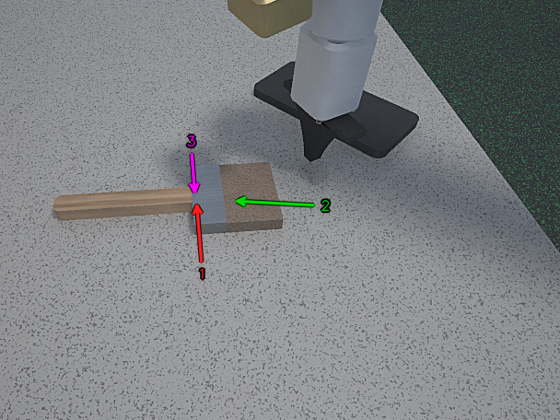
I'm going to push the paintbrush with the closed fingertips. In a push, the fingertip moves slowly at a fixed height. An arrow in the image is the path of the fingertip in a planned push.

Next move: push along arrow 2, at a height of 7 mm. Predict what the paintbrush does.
It slides along with almost no turn.
